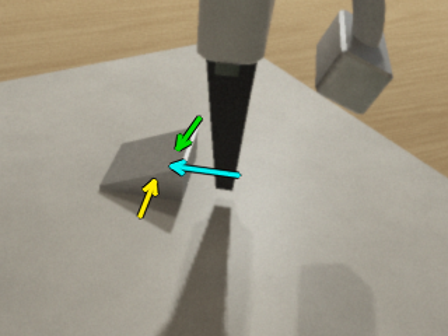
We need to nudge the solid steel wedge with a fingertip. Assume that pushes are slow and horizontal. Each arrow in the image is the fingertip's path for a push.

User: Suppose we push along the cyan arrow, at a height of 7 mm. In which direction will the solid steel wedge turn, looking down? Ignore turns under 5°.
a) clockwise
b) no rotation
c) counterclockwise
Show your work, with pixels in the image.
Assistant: The push goes from (238, 175) to (172, 166).
In the image, it goes mostly left.
The center of mass is at (160, 163).
The push's line passes through the center of mass.
Pushing left, through the center of mass, slides it with almost no turn.
Answer: b
